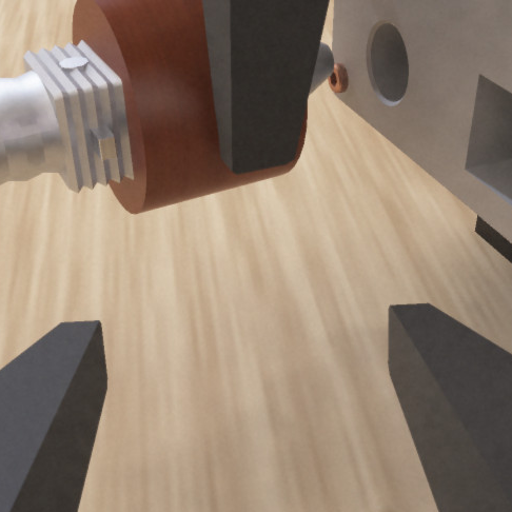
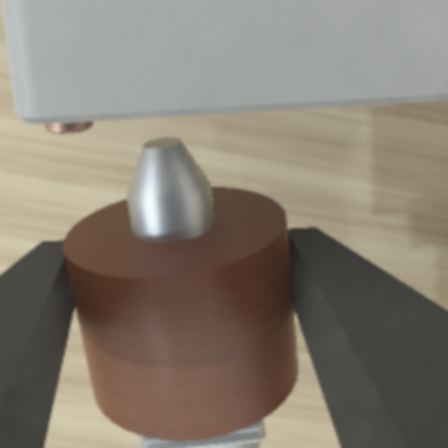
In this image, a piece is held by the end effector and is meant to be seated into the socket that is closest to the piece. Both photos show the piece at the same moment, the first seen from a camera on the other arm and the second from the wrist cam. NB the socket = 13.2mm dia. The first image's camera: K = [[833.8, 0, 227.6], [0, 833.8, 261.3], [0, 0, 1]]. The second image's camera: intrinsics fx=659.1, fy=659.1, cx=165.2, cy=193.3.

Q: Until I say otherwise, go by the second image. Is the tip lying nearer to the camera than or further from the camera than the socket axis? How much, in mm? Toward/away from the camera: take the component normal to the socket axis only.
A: nearer, 0.3 mm

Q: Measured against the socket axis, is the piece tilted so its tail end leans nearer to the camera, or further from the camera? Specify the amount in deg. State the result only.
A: further, 1°
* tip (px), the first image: (325, 59)
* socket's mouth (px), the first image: (386, 63)
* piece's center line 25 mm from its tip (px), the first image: (192, 89)
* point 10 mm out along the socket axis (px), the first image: (333, 73)
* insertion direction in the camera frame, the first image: [0.94, -0.22, 0.27]
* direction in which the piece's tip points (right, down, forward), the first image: [0.91, -0.27, 0.33]
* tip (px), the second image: (161, 142)
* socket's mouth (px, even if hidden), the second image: (195, 80)
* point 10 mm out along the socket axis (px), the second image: (198, 147)
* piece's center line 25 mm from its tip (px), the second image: (183, 292)
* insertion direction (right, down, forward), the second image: [-0.06, -0.94, -0.32]
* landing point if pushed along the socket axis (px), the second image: (158, 82)
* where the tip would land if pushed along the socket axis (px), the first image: (371, 52)
